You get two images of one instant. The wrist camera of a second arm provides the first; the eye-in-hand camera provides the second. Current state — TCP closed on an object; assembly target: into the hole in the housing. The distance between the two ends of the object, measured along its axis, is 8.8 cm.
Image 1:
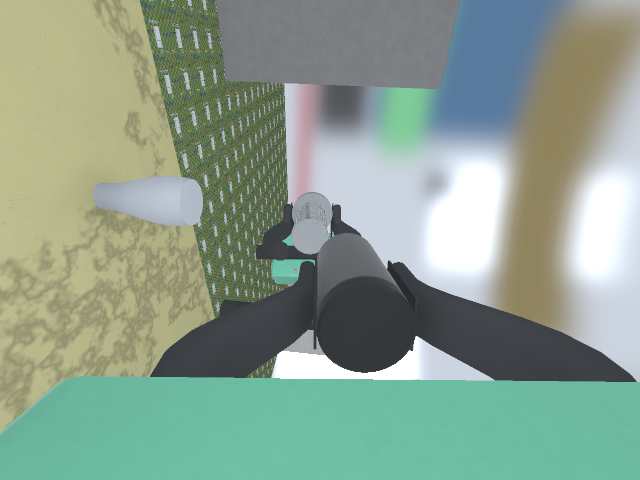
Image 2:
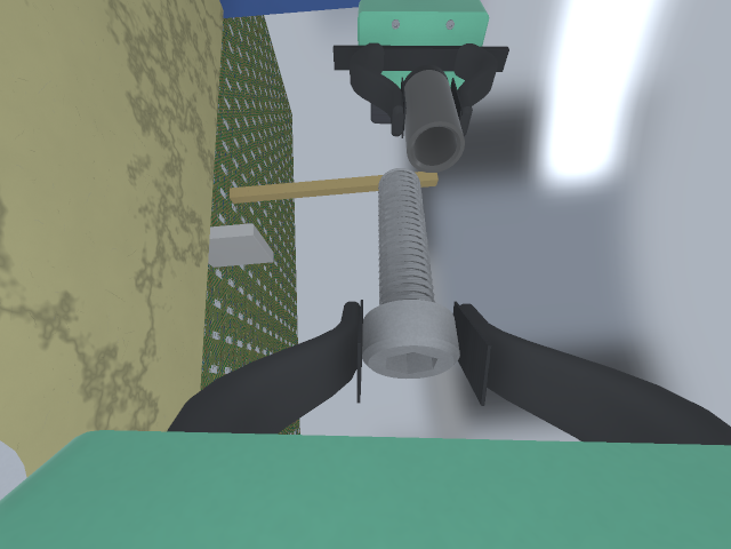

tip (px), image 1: (309, 237)
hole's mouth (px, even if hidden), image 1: (346, 261)
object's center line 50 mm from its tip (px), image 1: (311, 219)
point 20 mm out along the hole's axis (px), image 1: (342, 249)
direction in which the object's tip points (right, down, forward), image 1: [0.00, 0.26, -0.97]
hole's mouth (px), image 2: (435, 148)
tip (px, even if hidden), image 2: (399, 184)
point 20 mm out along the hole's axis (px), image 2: (440, 174)
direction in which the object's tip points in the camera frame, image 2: [0.02, -0.81, 0.59]
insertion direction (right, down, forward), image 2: [0.02, -0.81, 0.59]
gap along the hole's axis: 1.82 cm
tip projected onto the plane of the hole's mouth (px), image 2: (397, 161)
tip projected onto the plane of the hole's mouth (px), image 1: (308, 246)
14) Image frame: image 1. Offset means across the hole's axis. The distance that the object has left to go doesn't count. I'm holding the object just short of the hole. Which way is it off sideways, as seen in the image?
Left.
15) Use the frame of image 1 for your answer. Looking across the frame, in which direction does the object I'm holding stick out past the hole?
To the left.
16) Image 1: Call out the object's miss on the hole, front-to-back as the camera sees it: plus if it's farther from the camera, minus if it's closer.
-9.4 mm
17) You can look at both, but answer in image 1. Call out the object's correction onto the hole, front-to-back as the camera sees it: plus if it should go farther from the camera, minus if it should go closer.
+9.4 mm
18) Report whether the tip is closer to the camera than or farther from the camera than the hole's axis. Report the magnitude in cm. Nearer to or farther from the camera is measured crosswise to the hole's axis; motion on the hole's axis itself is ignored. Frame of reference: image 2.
farther, 0.30 cm
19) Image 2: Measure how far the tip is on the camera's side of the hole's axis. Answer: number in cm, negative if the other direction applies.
-0.30
